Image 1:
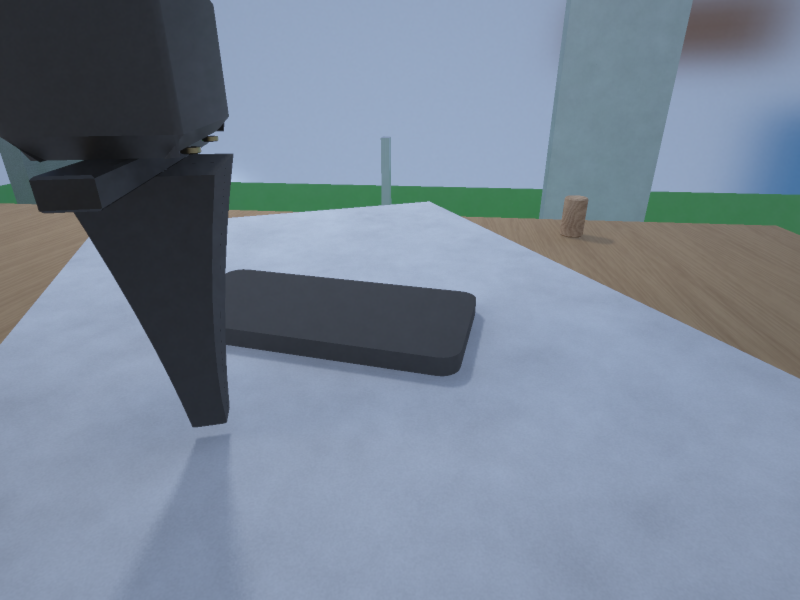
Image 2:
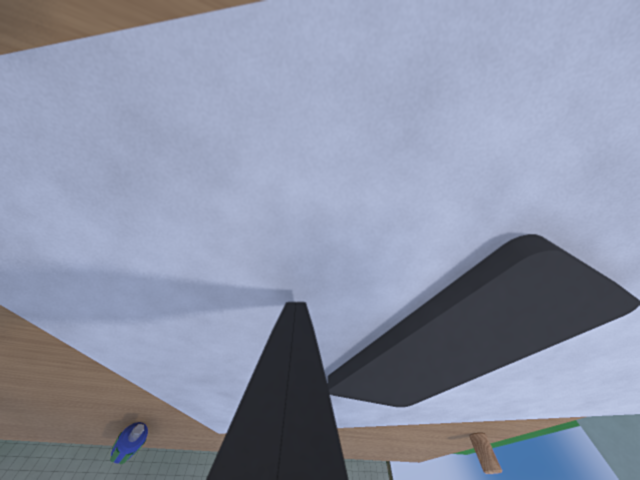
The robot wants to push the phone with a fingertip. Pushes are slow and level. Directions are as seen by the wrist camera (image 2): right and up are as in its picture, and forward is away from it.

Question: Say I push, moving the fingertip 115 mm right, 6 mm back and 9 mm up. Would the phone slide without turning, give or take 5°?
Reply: No.

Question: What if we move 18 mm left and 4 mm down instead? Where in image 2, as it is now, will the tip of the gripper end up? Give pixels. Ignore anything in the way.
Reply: (257, 316)
